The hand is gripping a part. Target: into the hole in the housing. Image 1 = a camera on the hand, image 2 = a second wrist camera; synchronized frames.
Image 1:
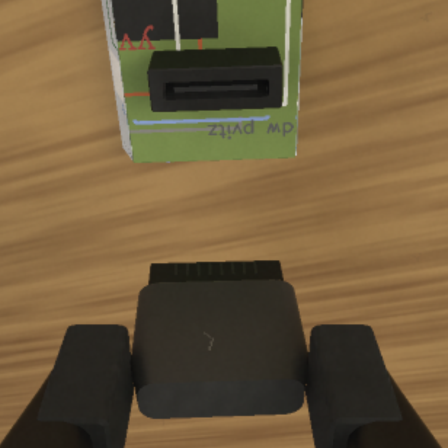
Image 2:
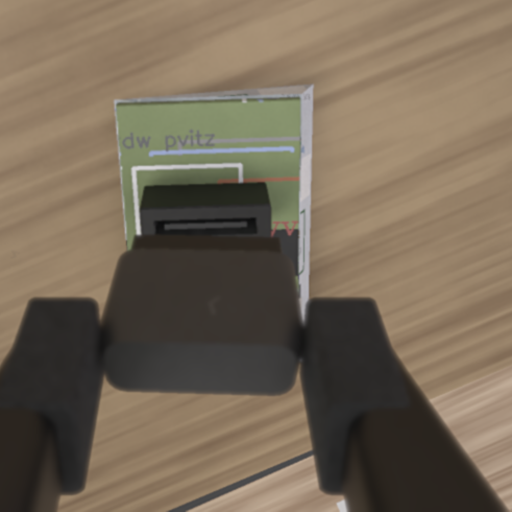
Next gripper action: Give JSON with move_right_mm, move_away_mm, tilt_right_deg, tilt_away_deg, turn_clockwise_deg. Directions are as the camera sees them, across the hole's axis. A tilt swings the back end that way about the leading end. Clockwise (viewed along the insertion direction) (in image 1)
{"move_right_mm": -0.1, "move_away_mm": -19.5, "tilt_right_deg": -2, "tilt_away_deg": 1, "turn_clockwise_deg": -2}
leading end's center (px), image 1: (215, 269)
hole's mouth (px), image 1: (215, 89)
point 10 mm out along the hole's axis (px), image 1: (215, 108)
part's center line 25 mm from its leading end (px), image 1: (220, 378)
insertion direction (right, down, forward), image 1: [0.00, -0.52, 0.85]
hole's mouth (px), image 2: (205, 227)
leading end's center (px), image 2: (206, 245)
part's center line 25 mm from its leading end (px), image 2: (201, 348)
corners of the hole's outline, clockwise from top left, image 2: (153, 220), (257, 217), (257, 234), (154, 237)
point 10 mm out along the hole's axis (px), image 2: (205, 249)
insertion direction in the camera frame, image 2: [0.00, -0.32, 0.95]
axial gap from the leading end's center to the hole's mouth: 40.5 mm
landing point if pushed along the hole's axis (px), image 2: (206, 152)
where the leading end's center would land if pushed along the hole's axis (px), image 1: (215, 159)
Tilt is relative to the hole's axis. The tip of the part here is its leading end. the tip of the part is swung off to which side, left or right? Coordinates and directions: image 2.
right
